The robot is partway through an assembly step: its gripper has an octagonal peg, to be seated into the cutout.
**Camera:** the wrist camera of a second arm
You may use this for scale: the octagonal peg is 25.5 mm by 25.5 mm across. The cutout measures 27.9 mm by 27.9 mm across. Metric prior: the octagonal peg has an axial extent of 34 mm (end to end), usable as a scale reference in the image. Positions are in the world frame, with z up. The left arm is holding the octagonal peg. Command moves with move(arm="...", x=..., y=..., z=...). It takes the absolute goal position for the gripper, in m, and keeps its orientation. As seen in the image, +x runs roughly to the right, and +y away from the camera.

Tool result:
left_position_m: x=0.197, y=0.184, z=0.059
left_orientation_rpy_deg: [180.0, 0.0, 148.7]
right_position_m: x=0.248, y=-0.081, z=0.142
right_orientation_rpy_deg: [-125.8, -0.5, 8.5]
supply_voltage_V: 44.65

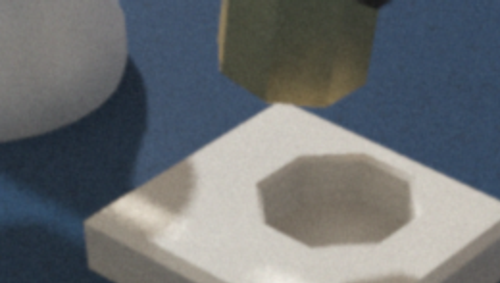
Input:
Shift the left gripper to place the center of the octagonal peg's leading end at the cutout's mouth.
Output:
move(arm="left", x=0.206, y=0.182, z=0.033)

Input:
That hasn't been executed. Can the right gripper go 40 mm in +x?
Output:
move(arm="right", x=0.288, y=-0.081, z=0.142)
